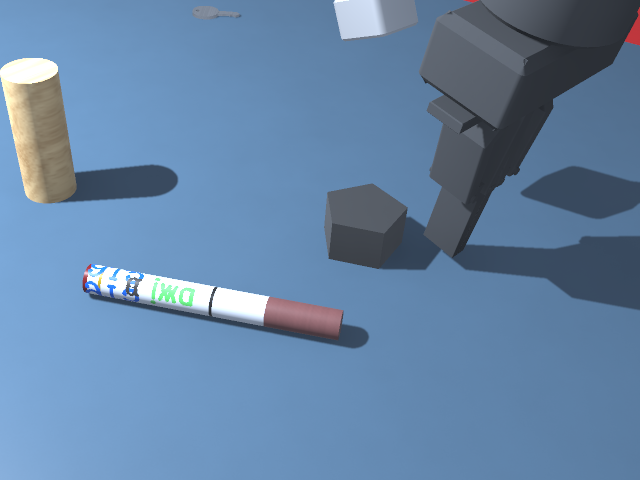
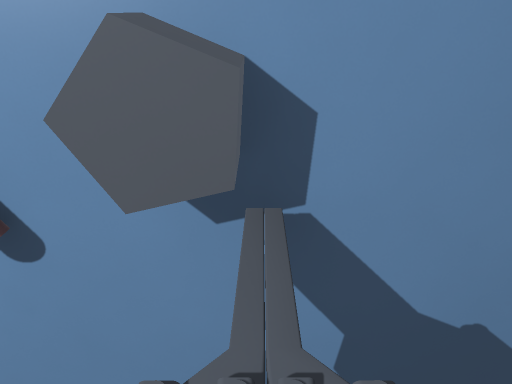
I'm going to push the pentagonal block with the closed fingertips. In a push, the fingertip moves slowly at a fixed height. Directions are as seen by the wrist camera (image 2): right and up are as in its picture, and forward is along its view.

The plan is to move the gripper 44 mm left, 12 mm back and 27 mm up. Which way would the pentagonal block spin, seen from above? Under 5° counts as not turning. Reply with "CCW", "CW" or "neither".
CW

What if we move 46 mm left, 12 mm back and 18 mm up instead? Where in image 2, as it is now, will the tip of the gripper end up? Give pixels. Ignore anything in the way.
(106, 179)

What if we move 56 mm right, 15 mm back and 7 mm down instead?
(461, 265)
